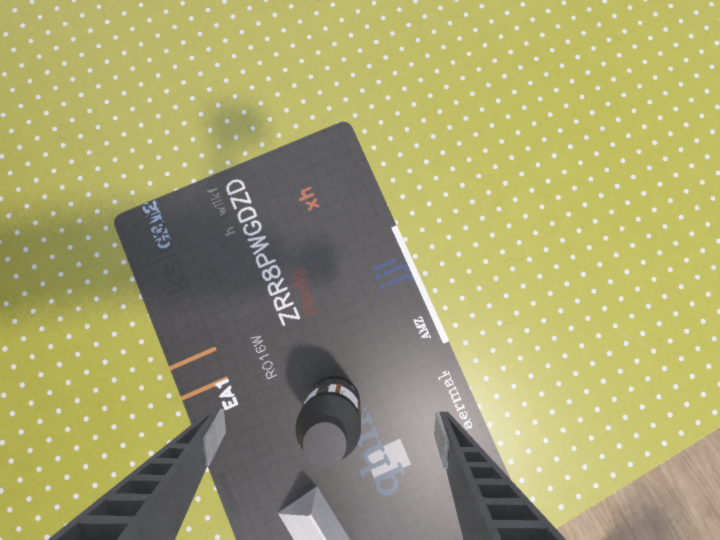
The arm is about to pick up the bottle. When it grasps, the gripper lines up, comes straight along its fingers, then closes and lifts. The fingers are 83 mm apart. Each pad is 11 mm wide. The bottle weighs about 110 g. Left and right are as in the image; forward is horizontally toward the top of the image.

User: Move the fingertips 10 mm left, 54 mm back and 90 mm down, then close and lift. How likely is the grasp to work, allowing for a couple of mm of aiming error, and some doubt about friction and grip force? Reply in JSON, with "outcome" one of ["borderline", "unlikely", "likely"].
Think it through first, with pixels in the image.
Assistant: Open fingertips: (256, 463) and (389, 464)
Their height above the table: 108 mm
Way in: clear.
Between the pads: nothing. They close 5 mm short of it.
Answer: {"outcome": "unlikely"}

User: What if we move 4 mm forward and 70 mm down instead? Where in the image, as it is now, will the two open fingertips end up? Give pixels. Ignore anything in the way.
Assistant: (267, 375) and (409, 377)

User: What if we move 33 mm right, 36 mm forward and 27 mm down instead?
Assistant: (316, 325) and (490, 327)

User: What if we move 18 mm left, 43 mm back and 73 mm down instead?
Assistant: (235, 456) and (378, 458)
